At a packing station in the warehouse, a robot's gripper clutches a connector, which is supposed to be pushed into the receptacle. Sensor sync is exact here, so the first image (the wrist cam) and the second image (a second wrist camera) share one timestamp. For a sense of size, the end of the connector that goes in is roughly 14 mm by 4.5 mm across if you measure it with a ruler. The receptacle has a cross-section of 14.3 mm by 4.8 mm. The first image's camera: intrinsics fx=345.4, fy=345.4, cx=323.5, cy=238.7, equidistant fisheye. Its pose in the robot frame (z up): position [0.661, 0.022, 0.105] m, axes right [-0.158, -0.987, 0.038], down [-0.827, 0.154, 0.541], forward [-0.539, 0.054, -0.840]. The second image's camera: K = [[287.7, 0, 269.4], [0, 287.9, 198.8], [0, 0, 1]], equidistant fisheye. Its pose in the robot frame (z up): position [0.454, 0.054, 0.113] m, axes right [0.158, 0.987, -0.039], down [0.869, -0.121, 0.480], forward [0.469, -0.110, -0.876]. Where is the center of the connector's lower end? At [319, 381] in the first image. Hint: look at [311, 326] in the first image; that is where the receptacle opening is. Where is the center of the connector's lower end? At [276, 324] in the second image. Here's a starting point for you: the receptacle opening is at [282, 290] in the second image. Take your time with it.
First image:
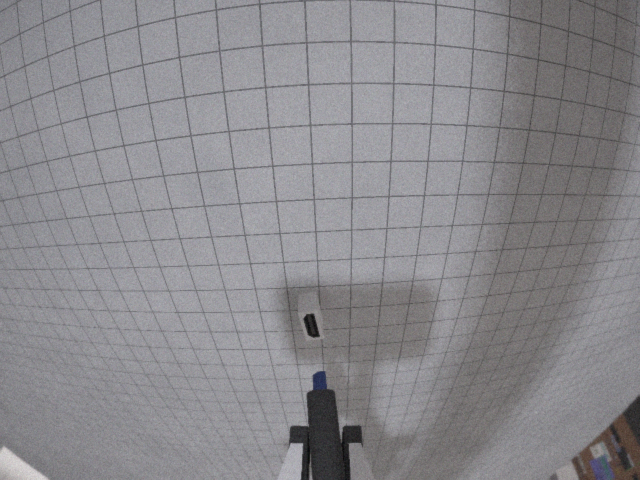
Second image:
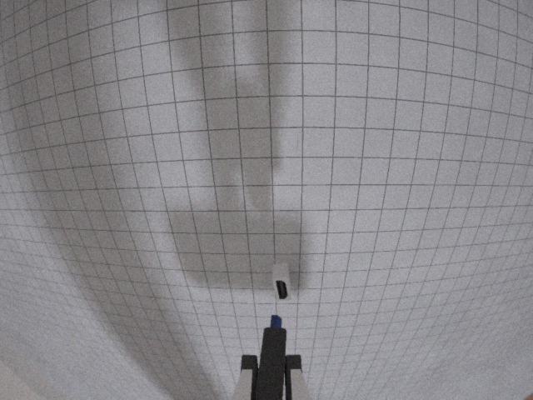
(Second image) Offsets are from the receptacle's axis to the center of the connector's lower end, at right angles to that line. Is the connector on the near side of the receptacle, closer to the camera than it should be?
Yes
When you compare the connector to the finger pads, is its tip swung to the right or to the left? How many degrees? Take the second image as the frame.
5° right
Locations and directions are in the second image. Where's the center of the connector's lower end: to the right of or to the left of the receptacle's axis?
Left
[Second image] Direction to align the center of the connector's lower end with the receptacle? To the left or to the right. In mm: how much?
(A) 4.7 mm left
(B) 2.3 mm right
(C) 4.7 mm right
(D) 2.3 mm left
B
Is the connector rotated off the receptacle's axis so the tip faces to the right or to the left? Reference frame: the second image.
Right
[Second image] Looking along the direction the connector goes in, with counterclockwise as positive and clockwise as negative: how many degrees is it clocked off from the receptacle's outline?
-9°
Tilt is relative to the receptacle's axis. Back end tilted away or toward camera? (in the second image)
toward
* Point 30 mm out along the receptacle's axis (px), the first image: [312, 389]
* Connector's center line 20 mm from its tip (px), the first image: [323, 431]
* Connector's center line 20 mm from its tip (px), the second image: [273, 362]
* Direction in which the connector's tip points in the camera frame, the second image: [0.08, -0.44, 0.89]
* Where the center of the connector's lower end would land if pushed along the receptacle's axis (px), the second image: [277, 285]
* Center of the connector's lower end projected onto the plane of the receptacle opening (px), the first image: [317, 331]
